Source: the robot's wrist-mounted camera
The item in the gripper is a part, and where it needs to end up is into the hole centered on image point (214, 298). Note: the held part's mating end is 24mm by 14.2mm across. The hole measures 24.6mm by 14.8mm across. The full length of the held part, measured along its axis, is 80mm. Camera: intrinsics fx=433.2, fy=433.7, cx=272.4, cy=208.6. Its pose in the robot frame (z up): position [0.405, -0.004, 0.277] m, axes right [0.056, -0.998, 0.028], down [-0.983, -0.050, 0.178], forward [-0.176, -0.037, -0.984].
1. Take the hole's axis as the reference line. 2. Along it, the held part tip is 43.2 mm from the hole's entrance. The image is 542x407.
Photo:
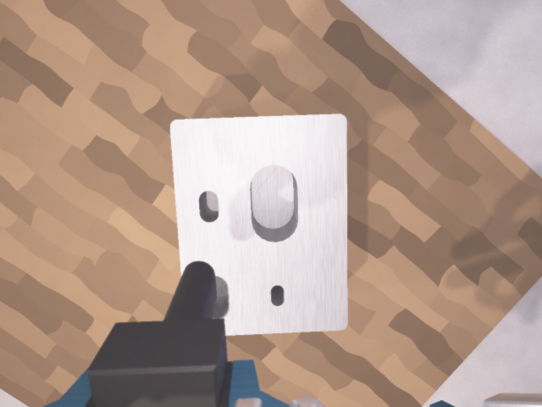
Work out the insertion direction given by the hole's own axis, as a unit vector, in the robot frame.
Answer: [0.00, 0.00, -1.00]
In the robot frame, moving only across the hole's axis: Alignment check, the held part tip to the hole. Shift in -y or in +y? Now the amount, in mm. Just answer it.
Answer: -y, 2.6 mm
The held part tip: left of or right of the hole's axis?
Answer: left
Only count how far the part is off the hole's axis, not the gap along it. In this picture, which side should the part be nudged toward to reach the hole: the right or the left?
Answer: It should be nudged toward the right.
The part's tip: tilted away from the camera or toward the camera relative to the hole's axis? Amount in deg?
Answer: toward, 7 degrees
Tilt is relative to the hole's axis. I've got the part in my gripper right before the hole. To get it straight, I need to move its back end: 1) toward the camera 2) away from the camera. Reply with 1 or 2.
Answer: 1
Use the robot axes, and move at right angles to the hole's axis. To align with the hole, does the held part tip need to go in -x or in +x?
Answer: -x
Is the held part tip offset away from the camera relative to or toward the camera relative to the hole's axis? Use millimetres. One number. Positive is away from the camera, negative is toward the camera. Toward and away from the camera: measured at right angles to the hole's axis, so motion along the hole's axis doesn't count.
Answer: -21.7
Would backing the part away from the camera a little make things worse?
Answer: No
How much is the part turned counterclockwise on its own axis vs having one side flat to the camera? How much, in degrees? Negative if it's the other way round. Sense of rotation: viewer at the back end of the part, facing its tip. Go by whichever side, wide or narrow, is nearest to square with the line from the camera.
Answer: +20
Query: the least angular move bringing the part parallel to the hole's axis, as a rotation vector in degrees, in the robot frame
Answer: [0, 7, 0]
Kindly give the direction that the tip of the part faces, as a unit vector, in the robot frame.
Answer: [0.12, 0.00, -0.99]
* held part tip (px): (200, 285)
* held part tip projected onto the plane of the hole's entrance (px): (211, 257)
